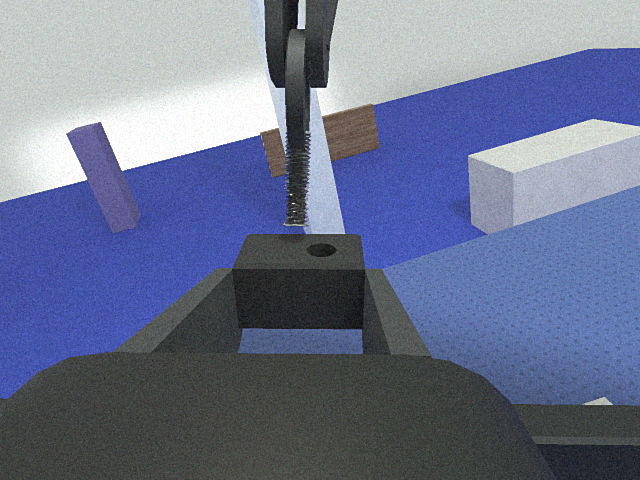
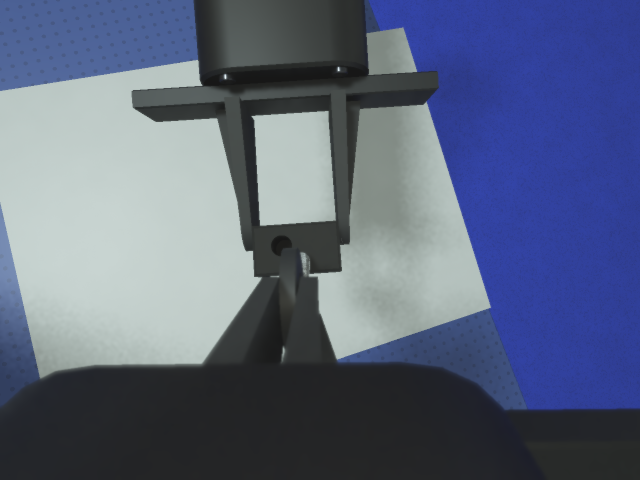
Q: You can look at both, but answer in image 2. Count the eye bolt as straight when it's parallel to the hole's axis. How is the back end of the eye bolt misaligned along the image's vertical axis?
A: Tilted down
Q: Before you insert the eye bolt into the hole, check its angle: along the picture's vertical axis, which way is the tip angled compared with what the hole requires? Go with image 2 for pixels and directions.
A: Up
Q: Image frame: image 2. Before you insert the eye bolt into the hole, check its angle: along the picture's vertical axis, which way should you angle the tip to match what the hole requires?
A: Down
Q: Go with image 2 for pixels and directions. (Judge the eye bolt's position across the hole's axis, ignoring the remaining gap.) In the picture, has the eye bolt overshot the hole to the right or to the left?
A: It has overshot to the right.
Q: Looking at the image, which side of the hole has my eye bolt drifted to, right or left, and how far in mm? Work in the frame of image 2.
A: Right, 6.2 mm
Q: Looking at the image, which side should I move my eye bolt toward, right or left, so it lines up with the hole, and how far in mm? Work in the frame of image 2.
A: Left, 6.2 mm
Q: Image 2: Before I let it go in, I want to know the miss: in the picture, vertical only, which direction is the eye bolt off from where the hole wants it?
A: Down
